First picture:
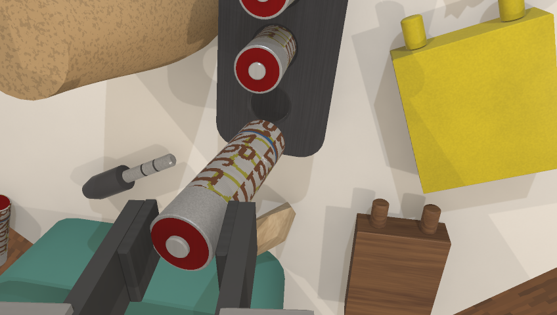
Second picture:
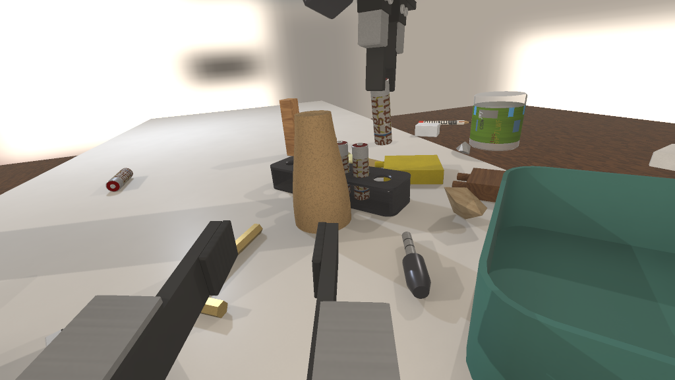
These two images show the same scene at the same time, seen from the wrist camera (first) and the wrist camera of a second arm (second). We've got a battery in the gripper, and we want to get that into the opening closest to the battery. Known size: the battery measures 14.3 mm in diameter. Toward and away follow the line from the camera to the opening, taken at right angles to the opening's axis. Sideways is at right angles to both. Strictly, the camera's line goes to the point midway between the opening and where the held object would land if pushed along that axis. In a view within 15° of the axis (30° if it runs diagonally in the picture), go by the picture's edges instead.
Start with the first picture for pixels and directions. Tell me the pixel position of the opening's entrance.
[269, 105]

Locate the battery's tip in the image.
[262, 140]

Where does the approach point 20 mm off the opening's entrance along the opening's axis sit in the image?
[257, 126]

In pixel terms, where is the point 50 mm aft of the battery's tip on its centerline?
[179, 244]

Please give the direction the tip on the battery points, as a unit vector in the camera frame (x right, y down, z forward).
[0.30, -0.45, 0.84]

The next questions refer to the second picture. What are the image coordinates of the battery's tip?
[383, 142]

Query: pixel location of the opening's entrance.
[382, 177]

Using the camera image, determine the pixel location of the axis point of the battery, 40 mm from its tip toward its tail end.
[380, 93]

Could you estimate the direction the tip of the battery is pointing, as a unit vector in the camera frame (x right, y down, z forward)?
[0.14, 0.86, 0.49]

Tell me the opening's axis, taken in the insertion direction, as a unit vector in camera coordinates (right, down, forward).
[0.07, 0.92, 0.39]

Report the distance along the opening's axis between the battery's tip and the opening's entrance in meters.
0.0303 m

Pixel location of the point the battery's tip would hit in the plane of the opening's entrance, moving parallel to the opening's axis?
[383, 176]

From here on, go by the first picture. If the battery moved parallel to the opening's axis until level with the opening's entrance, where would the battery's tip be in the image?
[279, 105]

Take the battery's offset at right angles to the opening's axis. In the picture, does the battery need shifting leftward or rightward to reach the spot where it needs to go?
It needs shifting leftward.

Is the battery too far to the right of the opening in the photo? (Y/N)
Y

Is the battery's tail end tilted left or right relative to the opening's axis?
Left

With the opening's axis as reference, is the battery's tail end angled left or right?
Left

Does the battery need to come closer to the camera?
No.

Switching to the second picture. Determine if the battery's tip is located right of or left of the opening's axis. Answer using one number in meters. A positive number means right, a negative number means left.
+0.0013

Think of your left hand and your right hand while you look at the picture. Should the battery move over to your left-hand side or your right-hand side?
It should move over to the left-hand side.
